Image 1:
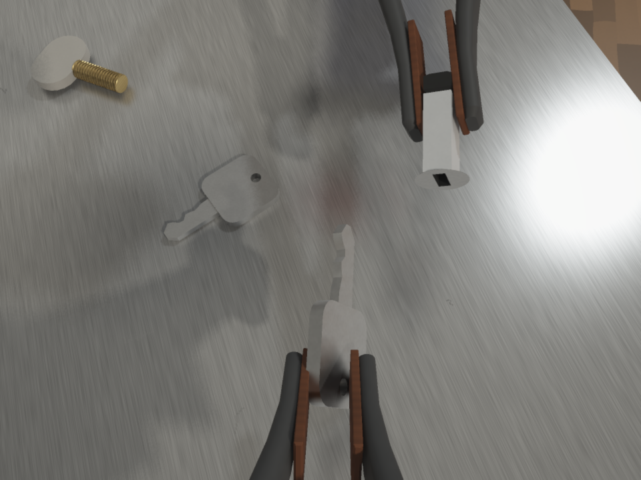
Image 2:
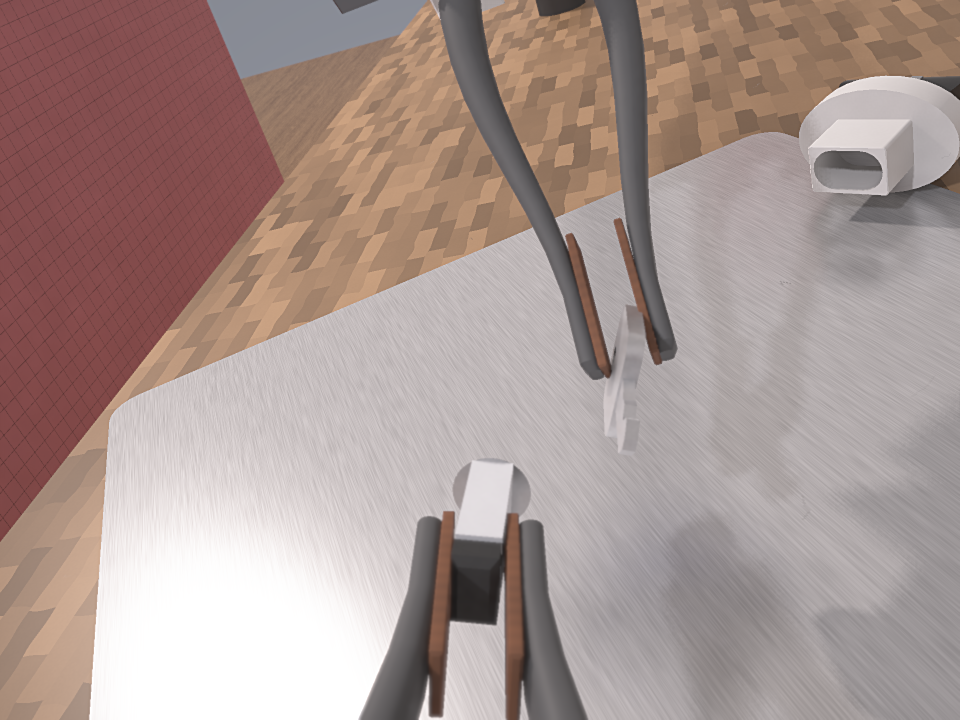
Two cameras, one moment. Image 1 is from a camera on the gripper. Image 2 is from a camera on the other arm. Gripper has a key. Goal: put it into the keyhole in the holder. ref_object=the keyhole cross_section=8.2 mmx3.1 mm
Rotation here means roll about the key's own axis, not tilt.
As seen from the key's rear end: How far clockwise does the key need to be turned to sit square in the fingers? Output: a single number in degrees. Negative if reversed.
+27.5
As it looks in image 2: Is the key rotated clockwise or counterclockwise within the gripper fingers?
Clockwise
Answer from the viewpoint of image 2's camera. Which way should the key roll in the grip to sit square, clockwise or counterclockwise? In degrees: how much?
Counterclockwise, 27.5°
